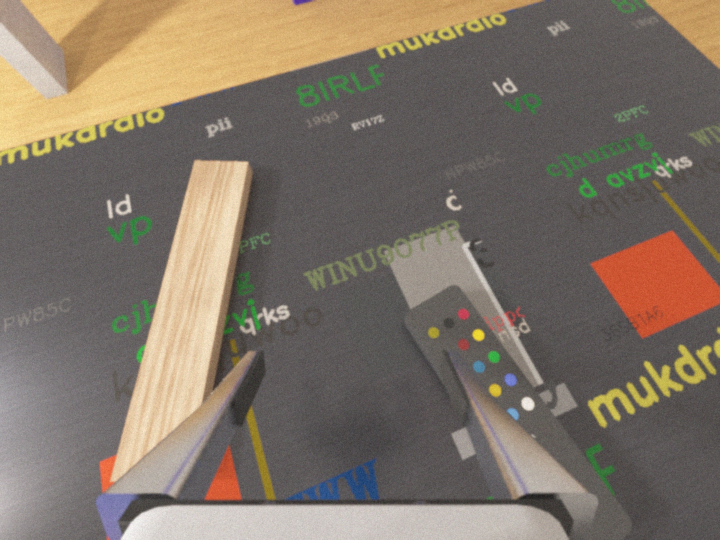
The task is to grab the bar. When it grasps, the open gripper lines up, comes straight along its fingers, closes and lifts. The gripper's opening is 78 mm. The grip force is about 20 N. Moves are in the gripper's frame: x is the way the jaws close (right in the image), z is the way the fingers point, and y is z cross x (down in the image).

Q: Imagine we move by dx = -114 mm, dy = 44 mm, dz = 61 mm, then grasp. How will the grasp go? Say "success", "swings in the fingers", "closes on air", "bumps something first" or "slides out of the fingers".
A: success

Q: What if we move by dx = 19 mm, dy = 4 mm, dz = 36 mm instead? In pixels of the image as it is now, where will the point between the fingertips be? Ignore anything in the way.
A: (389, 329)

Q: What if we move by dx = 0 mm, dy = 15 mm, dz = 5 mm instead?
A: (353, 382)

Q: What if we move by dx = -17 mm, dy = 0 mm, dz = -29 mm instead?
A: (303, 406)

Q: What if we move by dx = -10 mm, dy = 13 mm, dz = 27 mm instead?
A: (336, 353)

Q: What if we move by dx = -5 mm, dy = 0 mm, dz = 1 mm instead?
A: (342, 359)

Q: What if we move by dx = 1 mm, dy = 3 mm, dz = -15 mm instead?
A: (355, 388)

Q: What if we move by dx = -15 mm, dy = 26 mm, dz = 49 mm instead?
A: (331, 352)

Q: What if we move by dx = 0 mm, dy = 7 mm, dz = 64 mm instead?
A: (355, 312)
